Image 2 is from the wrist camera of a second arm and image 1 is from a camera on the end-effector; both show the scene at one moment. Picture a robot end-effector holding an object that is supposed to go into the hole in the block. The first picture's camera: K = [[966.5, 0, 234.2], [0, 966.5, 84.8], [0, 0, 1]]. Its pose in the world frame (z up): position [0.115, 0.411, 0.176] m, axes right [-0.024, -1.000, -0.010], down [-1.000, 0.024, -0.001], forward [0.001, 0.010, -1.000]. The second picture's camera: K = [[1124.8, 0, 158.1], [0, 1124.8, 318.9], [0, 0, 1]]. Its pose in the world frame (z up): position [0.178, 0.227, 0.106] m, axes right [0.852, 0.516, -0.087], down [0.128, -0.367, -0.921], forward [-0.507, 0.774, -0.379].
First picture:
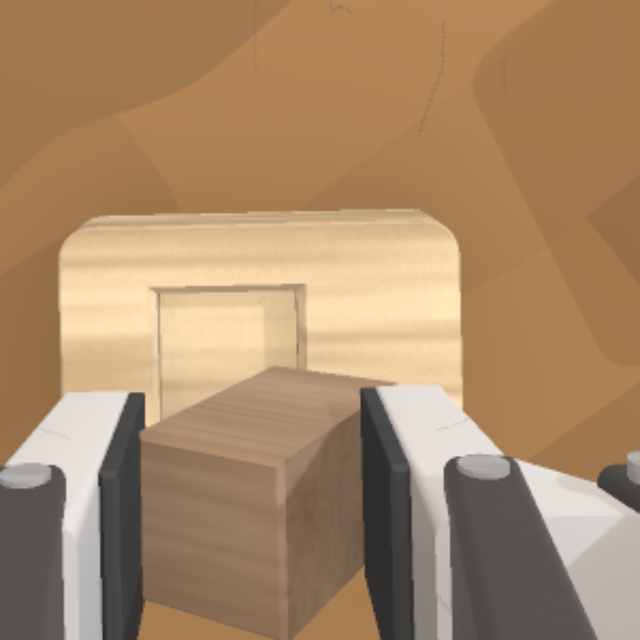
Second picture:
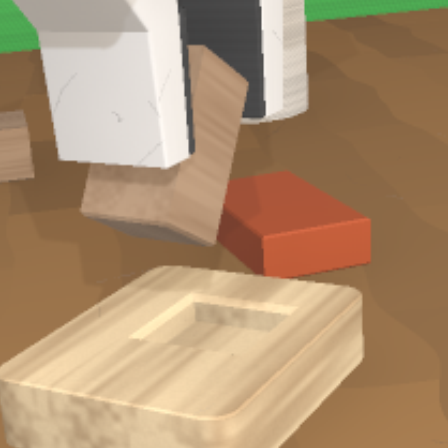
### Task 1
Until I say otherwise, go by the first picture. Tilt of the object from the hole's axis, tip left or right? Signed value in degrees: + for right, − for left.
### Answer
30
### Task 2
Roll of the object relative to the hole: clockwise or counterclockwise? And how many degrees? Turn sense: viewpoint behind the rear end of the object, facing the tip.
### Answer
0 deg
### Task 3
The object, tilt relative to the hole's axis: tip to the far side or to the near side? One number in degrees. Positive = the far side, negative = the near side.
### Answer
4
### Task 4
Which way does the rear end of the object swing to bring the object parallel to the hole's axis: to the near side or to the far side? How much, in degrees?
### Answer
4 deg to the far side
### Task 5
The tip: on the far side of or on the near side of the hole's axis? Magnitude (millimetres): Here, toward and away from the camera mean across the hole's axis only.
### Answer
5.4 mm to the far side
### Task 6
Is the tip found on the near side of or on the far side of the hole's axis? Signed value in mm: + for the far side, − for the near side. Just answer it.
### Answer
5.4
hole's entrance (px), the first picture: [228, 364]
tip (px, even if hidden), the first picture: [337, 441]
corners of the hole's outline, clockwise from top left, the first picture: [156, 295], [297, 292], [300, 433], [159, 436]
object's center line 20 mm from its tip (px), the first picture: [268, 490]
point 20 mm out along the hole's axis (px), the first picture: [226, 404]
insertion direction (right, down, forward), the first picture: [0.01, 0.00, 1.00]
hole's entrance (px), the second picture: [214, 321]
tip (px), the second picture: [147, 231]
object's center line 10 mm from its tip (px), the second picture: [158, 181]
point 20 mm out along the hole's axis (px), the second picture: [207, 230]
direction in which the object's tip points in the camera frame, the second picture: [-0.21, 0.98, -0.06]
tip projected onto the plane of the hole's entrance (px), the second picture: [159, 348]
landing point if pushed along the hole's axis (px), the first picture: [323, 387]
